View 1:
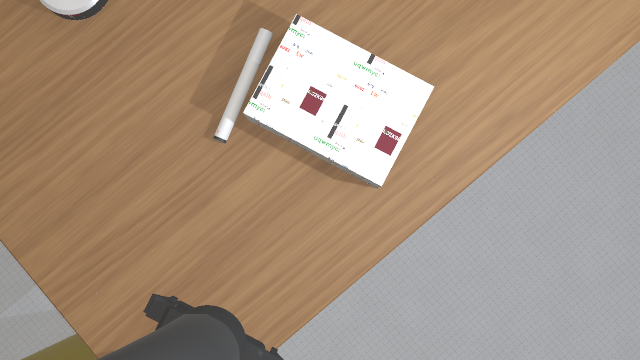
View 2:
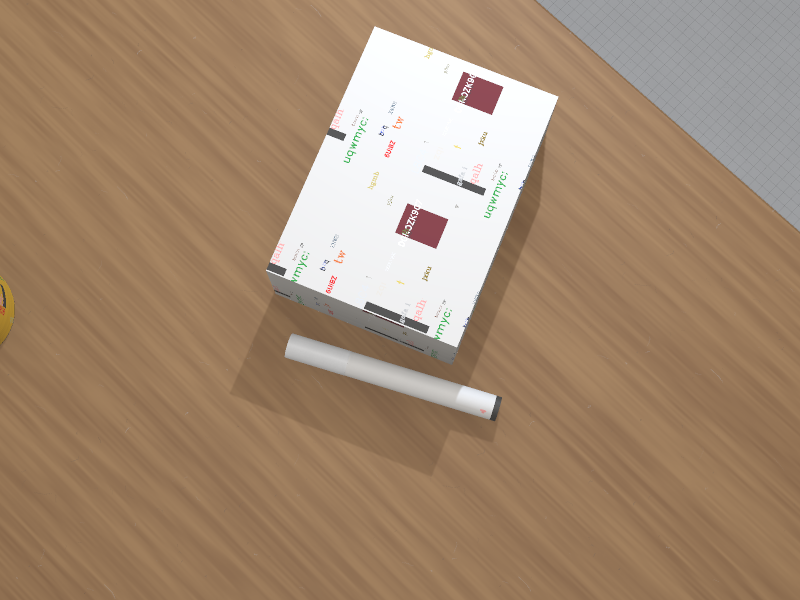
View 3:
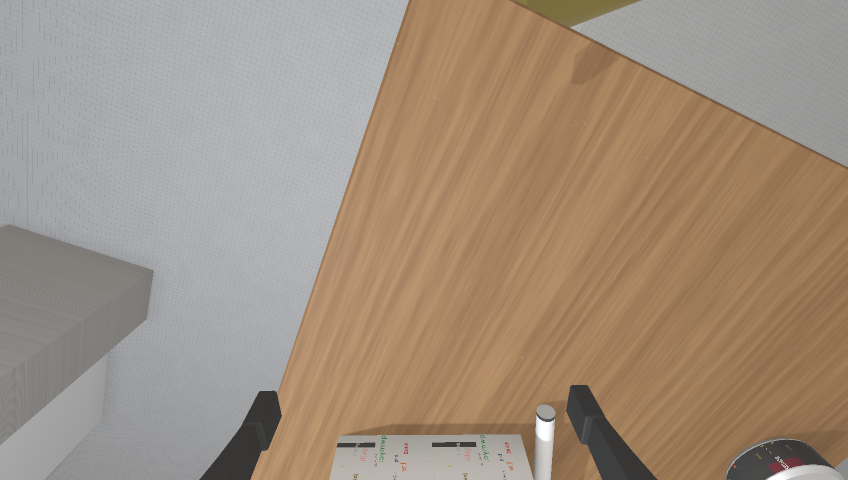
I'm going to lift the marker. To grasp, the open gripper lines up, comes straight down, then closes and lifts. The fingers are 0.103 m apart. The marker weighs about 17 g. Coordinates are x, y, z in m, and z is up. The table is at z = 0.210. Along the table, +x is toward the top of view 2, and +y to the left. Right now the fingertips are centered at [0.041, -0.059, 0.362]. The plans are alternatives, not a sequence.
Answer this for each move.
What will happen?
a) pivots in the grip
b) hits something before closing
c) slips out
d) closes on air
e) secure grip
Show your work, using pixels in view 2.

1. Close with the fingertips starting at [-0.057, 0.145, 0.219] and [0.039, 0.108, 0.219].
Open fingertips: [483, 499] and [539, 348]
Their height above the table: 0.009 m
Way in: clear.
Between the pads: nothing. They close 0.006 m to the side of it.
Answer: d

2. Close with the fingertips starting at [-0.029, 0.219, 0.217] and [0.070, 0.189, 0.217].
Open fingertips: [366, 454] and [412, 301]
Their height above the table: 0.007 m
Way in: a finger hits the box at [425, 274].
Answer: b
